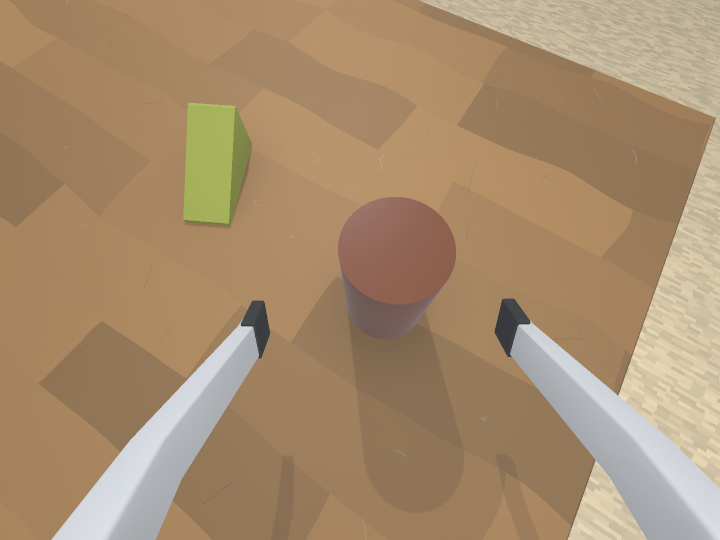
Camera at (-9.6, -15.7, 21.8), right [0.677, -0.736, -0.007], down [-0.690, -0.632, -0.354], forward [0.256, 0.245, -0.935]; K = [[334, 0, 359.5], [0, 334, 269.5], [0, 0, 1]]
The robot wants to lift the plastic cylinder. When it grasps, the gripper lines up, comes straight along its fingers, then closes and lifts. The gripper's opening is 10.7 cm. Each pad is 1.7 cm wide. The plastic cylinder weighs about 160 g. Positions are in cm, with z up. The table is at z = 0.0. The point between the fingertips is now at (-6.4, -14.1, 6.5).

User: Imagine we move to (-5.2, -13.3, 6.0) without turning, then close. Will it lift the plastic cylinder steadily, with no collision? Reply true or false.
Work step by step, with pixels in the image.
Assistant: Open fingertips: (279, 291) and (496, 290)
Their height above the table: 6.0 cm
Way in: clear.
The fingers overlap it by 2.5 cm from their tips.
Width at the pads: 4.8 cm
Once gripped, the pads press on it about 10° from head-on.
Weight: about 160 g
Center of mass: (389, 280)
The pads can hold that.
Answer: true
